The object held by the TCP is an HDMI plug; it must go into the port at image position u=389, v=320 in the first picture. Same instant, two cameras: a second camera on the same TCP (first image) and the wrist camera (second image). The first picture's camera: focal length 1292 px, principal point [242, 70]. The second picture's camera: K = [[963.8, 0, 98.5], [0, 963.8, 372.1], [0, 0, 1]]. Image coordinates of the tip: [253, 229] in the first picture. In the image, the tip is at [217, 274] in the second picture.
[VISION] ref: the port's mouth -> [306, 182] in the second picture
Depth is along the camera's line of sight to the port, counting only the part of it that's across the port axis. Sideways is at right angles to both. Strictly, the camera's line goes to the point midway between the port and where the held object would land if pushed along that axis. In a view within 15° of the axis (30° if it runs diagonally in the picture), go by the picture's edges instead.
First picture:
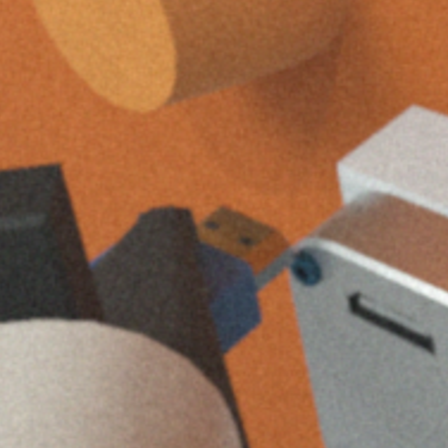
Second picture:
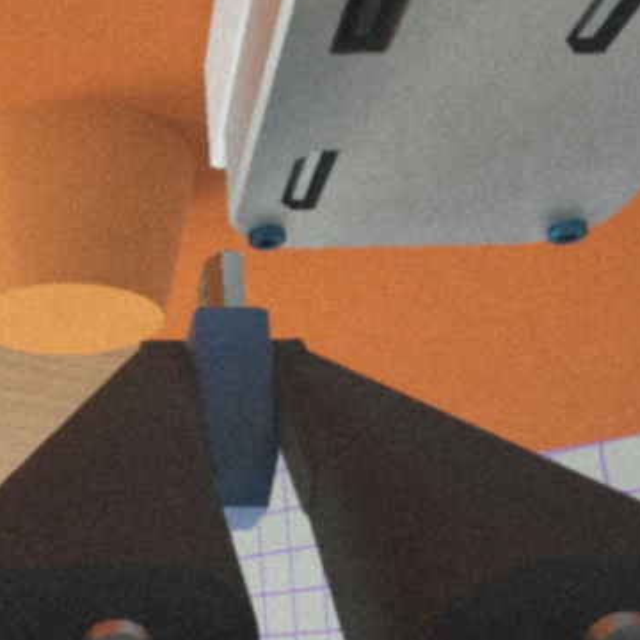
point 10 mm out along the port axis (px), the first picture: [337, 366]
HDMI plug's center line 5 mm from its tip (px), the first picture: [227, 250]
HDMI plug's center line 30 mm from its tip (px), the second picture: [229, 487]
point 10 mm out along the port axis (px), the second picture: [314, 258]
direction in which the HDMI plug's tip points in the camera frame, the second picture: [-0.01, -0.93, 0.36]
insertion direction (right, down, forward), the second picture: [-0.02, -0.95, 0.32]
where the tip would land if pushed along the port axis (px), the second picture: [216, 252]
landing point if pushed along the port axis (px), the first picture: [270, 216]
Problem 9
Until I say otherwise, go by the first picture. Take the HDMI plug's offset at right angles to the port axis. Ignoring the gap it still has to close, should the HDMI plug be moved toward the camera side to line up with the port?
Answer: Yes
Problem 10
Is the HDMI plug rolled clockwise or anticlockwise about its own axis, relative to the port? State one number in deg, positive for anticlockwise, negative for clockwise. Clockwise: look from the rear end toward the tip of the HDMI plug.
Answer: -1.6
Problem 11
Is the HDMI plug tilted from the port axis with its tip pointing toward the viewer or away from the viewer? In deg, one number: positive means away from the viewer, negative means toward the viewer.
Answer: +2.0
